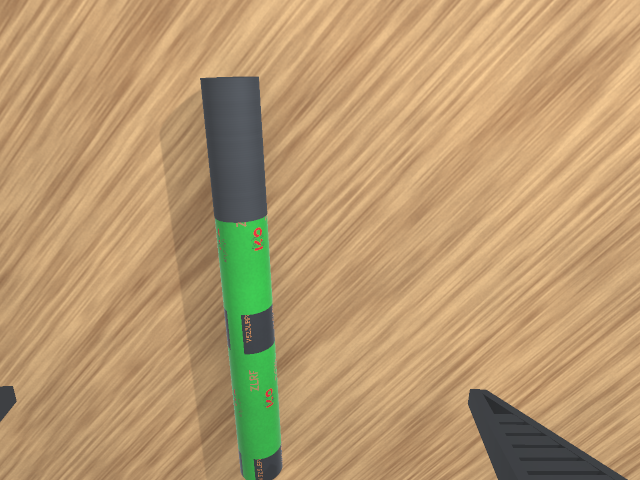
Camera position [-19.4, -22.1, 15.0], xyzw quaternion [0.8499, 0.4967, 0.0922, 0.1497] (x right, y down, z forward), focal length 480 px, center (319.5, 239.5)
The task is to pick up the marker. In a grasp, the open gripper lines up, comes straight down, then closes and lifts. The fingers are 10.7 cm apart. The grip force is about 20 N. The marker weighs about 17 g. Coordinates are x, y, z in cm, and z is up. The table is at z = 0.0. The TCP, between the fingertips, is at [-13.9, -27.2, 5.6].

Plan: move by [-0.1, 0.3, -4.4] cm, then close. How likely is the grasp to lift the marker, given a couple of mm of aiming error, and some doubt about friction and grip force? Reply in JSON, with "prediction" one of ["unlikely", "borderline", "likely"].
{"prediction": "borderline"}

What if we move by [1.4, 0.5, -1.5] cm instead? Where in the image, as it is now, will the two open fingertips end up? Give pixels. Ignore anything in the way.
[99, 387] and [490, 389]

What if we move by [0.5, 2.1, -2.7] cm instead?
[137, 314] and [513, 317]

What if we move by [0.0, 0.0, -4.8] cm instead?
[100, 299] and [425, 302]
